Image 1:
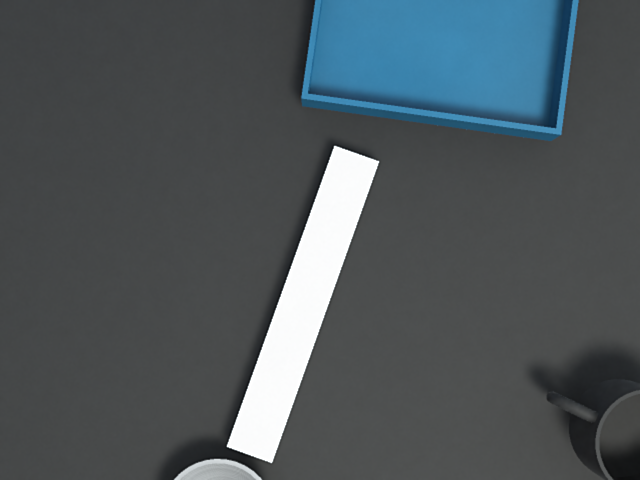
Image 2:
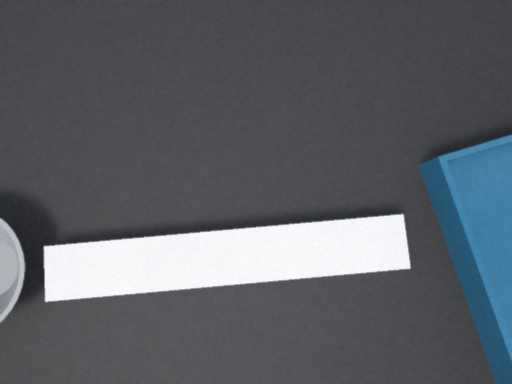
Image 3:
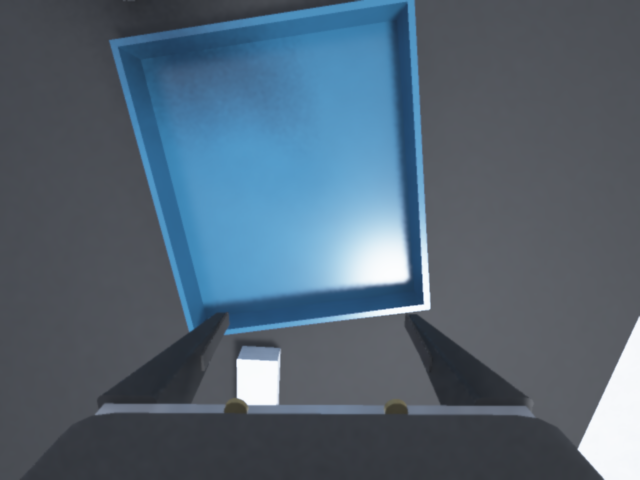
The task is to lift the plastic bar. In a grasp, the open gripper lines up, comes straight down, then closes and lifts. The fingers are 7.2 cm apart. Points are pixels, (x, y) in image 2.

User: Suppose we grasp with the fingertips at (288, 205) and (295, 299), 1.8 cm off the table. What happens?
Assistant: It's held firmly, and lifts cleanly.
